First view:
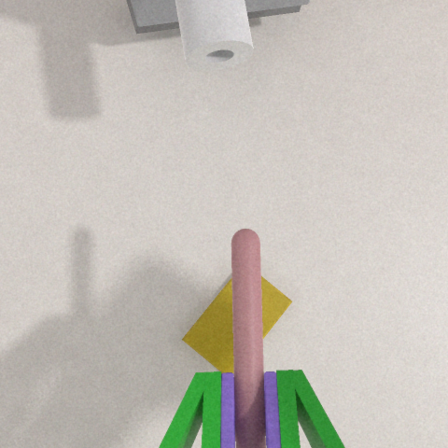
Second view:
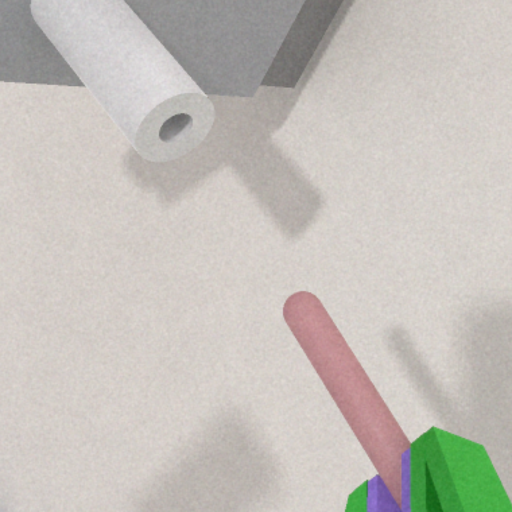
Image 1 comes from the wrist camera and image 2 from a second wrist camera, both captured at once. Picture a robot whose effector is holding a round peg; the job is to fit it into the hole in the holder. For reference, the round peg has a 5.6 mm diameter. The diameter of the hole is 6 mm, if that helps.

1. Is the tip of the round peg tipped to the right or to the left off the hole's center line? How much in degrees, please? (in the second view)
Right, 7 deg
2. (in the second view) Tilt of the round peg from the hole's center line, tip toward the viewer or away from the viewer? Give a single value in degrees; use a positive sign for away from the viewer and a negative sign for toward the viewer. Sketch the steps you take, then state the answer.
If it were straight, the round peg would be seen about 66° from end-on
It's seen about 72° from end-on
Its back end leans 72 - 66 = 6° away from the viewer, so its tip points toward the viewer
Answer: -6
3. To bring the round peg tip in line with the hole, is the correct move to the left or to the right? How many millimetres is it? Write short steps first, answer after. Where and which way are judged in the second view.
Tip at [293, 295], hole at [176, 128]
Gap along the axis ≈ 35.9 mm
Pushed straight in, it lands at [161, 133]
Its miss has a component of 14.4 px to the left
Scale that way ≈ 6.39 px/mm
Offset = 14.4 / 6.39 = 2.3 mm
Answer: Right, 2.3 mm
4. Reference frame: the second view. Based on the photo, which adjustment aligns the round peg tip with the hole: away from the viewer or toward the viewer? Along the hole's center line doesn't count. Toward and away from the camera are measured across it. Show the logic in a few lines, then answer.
The second view: tip at [293, 295], hole at [176, 128]
The first view: tip at [245, 228], hole at [219, 56]
Let g be the gap along the axis, d the offset away from the second view's camera, and s the offset to the right in the second view
s ≈ -2.2 mm
In the second view it looks 27.6 mm out along the axis: 0.79 g + 0.61 d + 0.01 s = 27.6
In the first view it looks -0.8 mm across the axis (right is positive): -0.69 d + 0.73 s = -0.8
Solving: g = 35.9 mm, d = -1.2 mm
Answer: Away
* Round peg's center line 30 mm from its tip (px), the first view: [249, 389]
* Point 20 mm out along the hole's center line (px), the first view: [236, 150]
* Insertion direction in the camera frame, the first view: [-0.17, -0.98, 0.11]
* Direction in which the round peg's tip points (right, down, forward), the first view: [-0.02, -0.99, 0.13]
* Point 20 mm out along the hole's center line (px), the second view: [245, 212]
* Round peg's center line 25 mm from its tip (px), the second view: [389, 449]
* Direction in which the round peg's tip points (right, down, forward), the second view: [-0.55, -0.78, 0.31]
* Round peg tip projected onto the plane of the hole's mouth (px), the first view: [214, 52]
